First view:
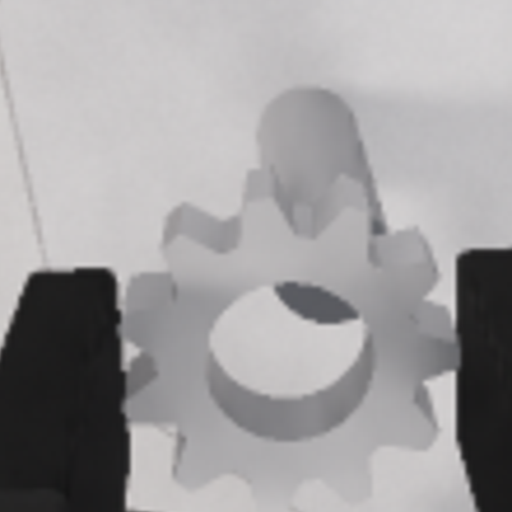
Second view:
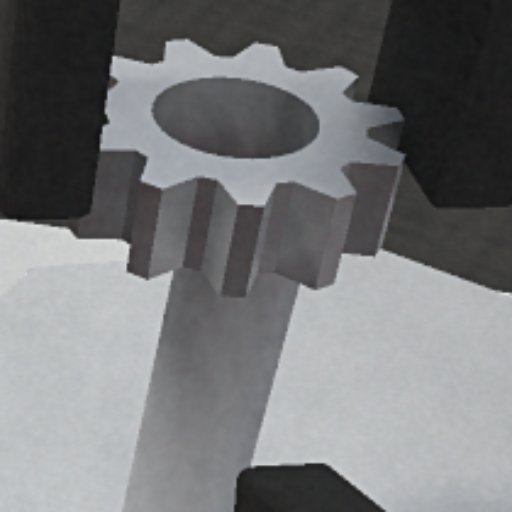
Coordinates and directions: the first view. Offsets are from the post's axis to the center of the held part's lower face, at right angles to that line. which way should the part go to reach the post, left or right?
right
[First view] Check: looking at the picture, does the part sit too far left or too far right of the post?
Too far left
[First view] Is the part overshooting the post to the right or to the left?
left
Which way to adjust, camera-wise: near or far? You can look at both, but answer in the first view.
Near.
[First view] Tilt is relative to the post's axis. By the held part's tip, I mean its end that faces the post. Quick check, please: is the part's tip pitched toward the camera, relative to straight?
No
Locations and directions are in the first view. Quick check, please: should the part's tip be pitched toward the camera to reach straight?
Yes
